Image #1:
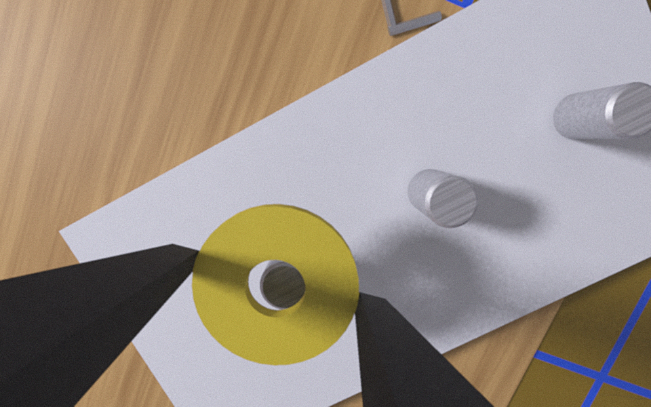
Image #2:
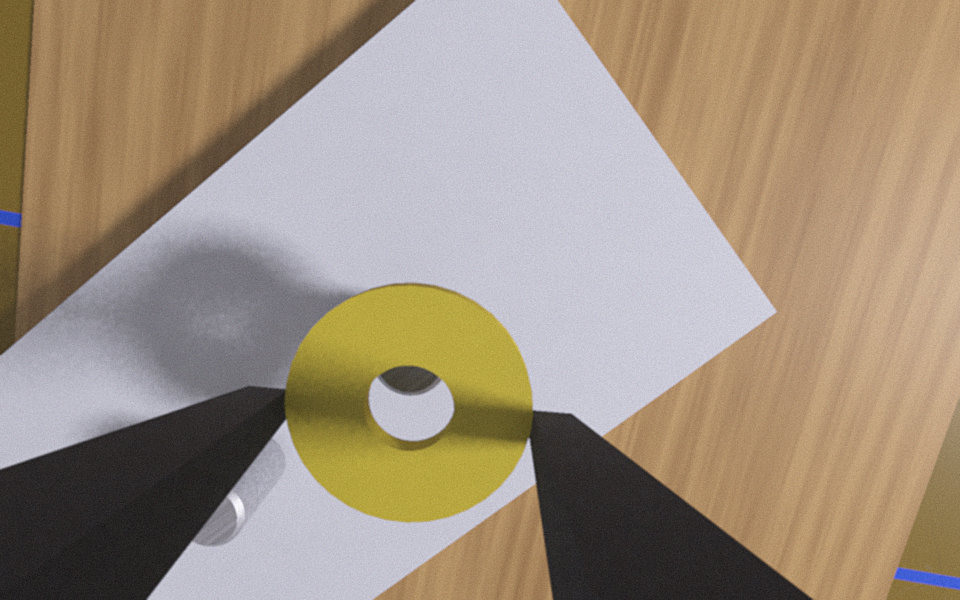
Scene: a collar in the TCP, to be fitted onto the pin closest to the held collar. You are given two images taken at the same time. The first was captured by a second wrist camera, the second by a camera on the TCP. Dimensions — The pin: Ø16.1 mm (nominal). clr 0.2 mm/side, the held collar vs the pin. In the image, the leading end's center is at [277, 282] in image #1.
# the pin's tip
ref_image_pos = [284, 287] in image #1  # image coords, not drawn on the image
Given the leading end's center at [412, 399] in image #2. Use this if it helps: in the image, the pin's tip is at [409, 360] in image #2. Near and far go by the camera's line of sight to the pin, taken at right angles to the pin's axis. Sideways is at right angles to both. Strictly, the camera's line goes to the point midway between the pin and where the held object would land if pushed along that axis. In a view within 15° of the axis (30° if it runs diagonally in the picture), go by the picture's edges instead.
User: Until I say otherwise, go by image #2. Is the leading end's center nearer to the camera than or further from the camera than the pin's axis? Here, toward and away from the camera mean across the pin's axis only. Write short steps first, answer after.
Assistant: Image #2: leading end at [412, 399], pin at [409, 360]
Image #1: leading end at [277, 282], pin at [284, 287]
Let g be the gap along the axis, d the offset away from image #2's camera, and s the offset to the right in image #2
s ≈ 3.6 mm
In image #2 it looks 6.5 mm out along the axis: 0.3 g + 0.95 d - 0.05 s = 6.5
In image #1 it looks -0.7 mm out along the axis: 0.39 g - 0.88 d - 0.26 s = -0.7
Solving: g = 9.6 mm, d = 4.0 mm
Final answer: further
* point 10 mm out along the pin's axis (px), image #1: [280, 300]
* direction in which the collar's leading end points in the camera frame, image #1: [0.01, -0.17, 0.99]
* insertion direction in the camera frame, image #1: [0.01, -0.17, 0.99]
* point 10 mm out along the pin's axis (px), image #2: [402, 375]
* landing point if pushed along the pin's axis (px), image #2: [418, 384]
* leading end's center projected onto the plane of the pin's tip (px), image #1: [281, 271]
